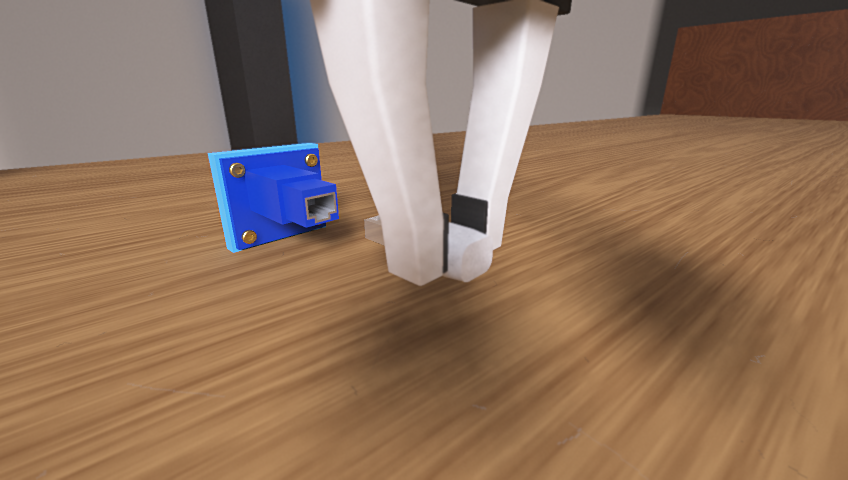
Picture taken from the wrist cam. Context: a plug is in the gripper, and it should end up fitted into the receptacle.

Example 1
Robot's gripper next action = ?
It's lined up and straight, so push it straight in.
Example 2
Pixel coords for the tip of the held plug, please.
(377, 224)
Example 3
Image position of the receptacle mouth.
(321, 205)
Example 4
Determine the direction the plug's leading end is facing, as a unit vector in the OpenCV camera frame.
[-0.73, -0.25, 0.64]
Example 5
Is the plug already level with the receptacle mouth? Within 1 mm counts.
No
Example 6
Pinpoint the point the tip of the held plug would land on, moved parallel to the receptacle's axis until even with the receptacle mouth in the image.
(321, 205)
